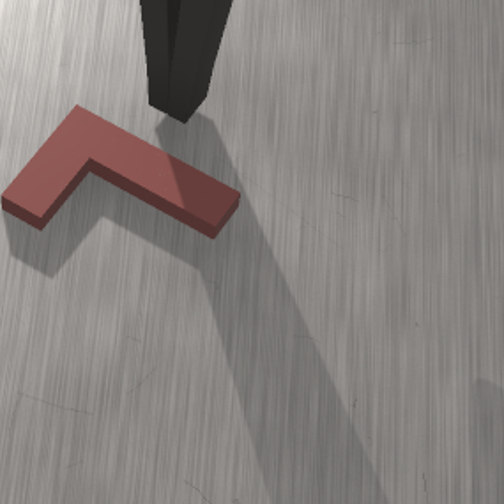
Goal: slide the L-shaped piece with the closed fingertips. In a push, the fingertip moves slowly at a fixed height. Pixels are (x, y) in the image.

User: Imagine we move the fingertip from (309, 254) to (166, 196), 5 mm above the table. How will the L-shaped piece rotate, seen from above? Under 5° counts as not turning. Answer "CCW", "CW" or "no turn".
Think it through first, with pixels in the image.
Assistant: In the image, it goes mostly left.
The center of mass is at (113, 174).
The push's line passes through the center of mass.
Pushing left, through the center of mass, slides it with almost no turn.
Answer: no turn
